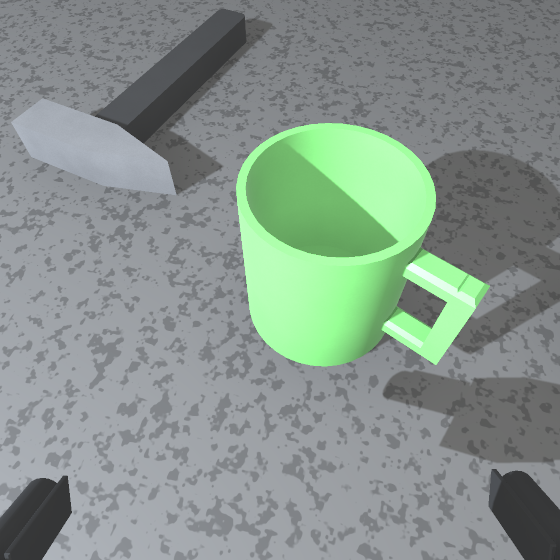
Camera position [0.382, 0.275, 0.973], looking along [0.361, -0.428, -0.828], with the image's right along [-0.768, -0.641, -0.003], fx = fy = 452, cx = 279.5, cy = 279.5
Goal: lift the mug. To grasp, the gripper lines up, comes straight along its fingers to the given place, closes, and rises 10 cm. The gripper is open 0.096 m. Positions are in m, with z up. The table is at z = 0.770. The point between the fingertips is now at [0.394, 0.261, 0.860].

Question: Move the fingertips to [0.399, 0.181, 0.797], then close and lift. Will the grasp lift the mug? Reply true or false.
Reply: false
